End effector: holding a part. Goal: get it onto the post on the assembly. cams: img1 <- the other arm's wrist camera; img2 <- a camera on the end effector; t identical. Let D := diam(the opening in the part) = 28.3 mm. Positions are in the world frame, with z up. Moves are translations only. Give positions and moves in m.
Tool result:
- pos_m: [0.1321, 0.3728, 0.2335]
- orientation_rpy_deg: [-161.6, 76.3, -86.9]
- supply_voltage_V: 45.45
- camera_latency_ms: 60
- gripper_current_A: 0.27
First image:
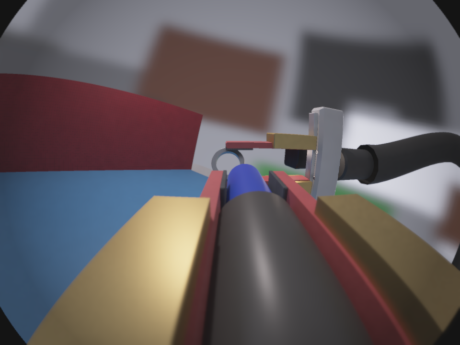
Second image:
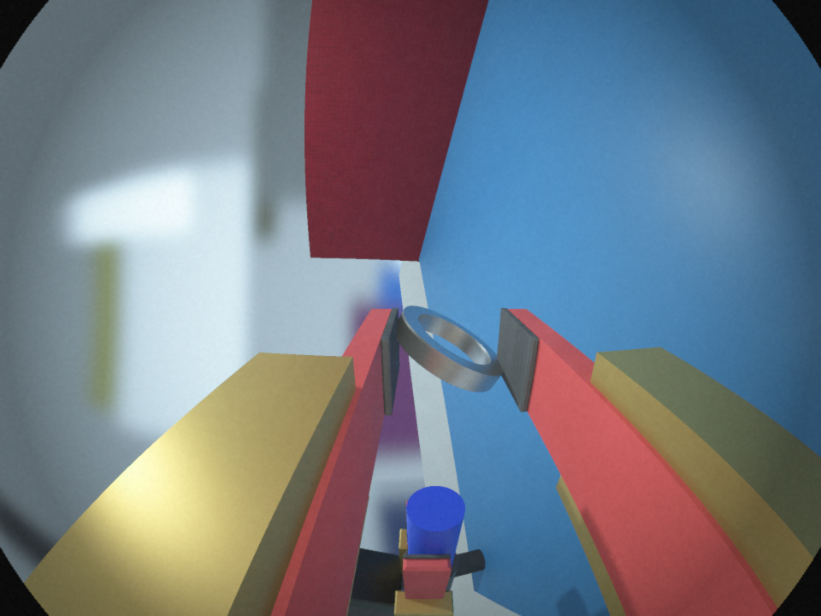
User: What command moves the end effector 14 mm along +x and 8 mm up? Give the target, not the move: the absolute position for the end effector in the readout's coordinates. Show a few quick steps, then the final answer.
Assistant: Now at [0.1321, 0.3728, 0.2335]
Move by [0.0140, 0.0000, 0.0080]
x: 0.1321 + 0.0140 = 0.1461
y: 0.3728 + 0.0000 = 0.3728
z: 0.2335 + 0.0080 = 0.2415
Answer: [0.1461, 0.3728, 0.2415]

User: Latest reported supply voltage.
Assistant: 45.45 V
